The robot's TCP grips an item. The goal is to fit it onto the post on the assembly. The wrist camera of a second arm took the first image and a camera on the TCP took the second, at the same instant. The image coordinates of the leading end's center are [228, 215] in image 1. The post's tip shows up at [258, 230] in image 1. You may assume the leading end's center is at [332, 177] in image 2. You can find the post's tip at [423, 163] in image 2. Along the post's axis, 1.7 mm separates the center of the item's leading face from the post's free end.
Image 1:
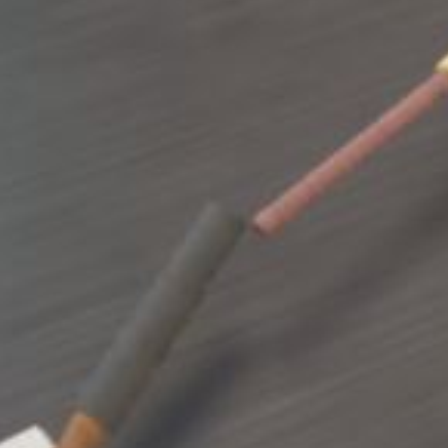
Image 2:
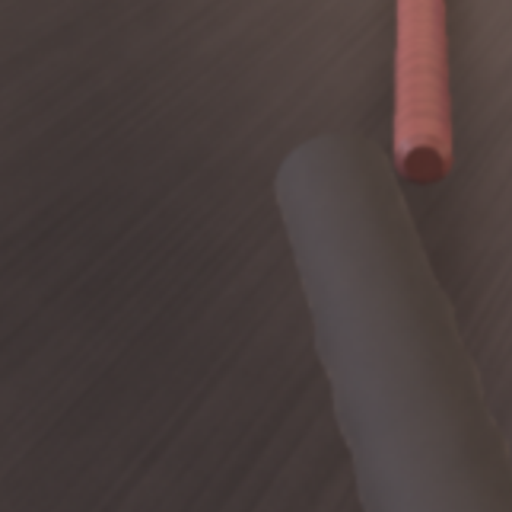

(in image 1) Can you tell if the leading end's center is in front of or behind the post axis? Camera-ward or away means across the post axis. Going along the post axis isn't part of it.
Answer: Behind

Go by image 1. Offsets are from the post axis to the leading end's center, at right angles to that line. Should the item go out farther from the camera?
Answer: No

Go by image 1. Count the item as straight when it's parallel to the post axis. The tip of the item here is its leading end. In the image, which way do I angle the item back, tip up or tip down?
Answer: Tip down

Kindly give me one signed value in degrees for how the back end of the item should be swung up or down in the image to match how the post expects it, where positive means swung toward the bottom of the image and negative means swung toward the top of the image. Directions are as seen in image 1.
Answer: -18°
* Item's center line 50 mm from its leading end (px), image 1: [107, 398]
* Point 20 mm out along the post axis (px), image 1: [192, 282]
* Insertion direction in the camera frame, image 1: [0.68, -0.58, 0.46]
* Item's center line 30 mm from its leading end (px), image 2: [414, 415]
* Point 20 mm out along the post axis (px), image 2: [425, 273]
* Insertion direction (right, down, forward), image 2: [-0.12, -0.46, 0.88]
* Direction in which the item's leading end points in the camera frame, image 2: [-0.34, -0.61, 0.71]
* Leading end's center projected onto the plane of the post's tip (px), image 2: [333, 169]
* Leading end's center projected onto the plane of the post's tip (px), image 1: [233, 210]
